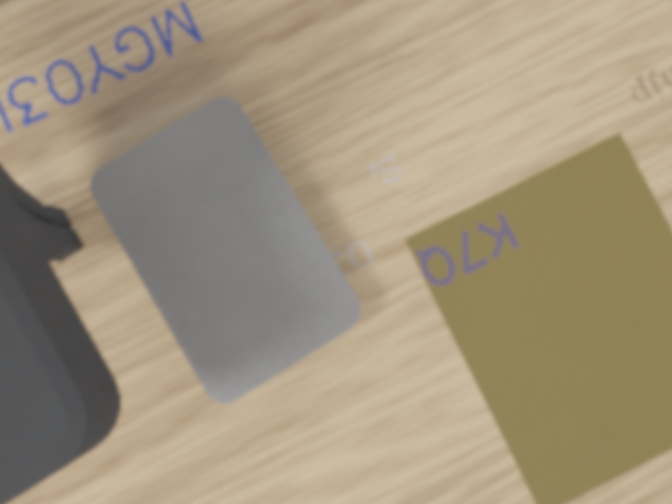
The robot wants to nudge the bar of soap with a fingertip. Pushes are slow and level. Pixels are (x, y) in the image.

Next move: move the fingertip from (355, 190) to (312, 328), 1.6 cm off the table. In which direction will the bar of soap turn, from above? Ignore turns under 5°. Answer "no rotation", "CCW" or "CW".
CW

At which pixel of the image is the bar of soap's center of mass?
(228, 248)

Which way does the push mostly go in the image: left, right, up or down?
down
